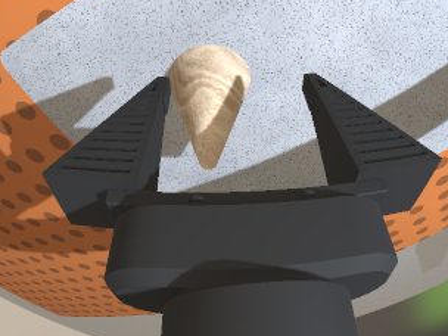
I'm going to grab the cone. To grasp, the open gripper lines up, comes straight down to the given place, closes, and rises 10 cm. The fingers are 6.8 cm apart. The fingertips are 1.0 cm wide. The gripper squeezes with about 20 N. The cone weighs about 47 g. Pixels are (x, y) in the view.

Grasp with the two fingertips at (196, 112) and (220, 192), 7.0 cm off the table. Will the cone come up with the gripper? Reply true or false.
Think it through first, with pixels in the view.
Way in: clear.
The fingers overlap it by 0.7 cm from their tips.
Width at the pads: 1.2 cm
Once gripped, the pads press on it about 20° from head-on.
Weight: about 47 g
Center of mass: (209, 100), 0.0 cm horizontally from the middle of where it's gripped
The pads can hold that.
Answer: true
